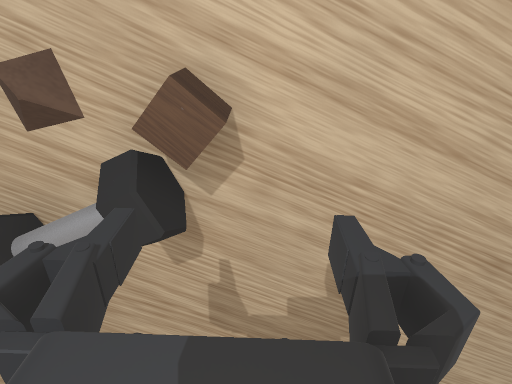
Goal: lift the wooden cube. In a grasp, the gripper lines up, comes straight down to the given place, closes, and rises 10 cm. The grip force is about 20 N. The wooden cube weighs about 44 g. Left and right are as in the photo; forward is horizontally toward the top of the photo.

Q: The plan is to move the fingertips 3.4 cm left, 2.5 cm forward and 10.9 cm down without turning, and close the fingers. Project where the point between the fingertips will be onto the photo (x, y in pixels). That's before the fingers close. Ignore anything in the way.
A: (198, 112)

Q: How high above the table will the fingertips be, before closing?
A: 1.1 cm

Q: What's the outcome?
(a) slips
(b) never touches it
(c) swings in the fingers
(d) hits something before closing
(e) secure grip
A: e
